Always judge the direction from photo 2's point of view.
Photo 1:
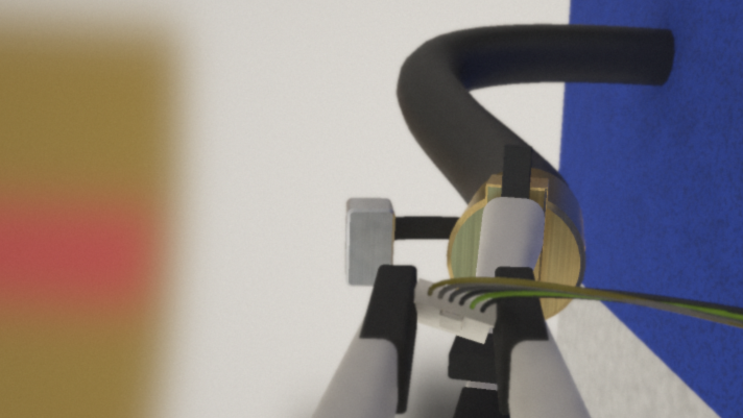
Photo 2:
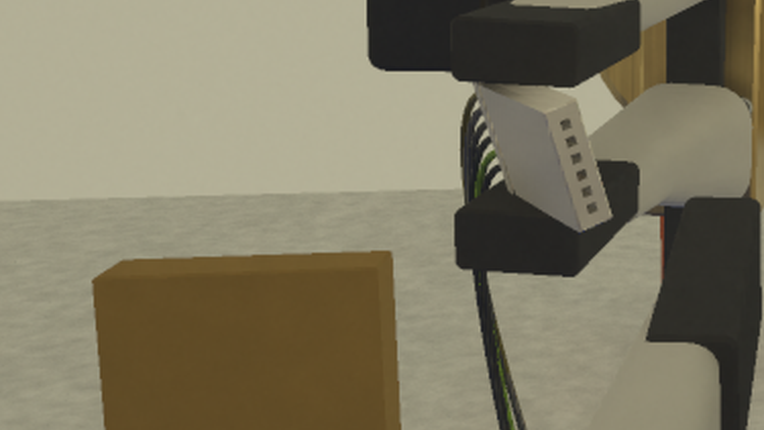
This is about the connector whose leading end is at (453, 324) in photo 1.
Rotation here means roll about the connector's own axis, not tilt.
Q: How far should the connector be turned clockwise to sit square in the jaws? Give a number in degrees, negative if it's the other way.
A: 16.7
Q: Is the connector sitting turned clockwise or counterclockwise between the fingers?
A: counterclockwise
